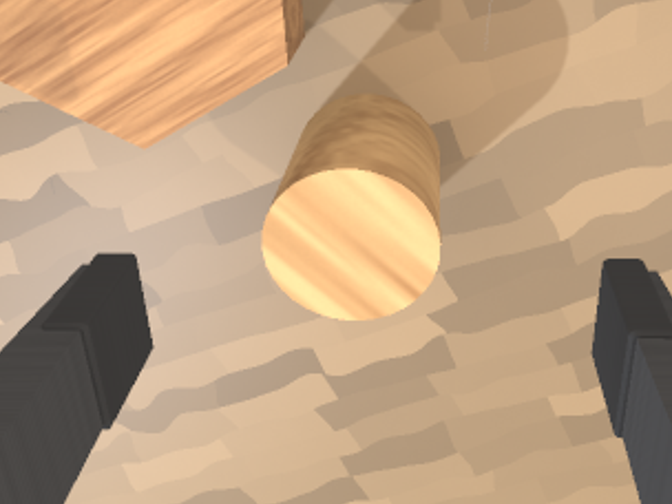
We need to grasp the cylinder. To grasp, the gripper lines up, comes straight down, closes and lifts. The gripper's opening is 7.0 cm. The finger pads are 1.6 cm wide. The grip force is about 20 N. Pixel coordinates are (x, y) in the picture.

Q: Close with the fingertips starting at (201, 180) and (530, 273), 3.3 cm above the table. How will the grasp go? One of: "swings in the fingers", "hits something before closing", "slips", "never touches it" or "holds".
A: holds
